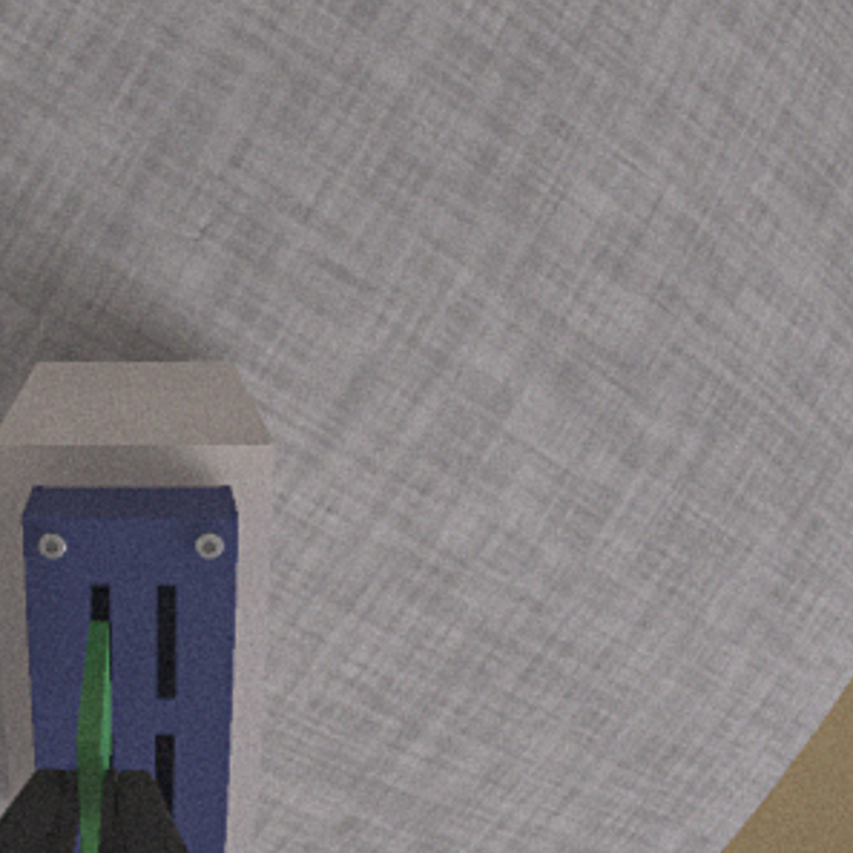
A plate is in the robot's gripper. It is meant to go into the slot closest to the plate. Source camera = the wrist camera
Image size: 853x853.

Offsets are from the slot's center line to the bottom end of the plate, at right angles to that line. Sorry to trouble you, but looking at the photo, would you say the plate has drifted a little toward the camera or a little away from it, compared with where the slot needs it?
away
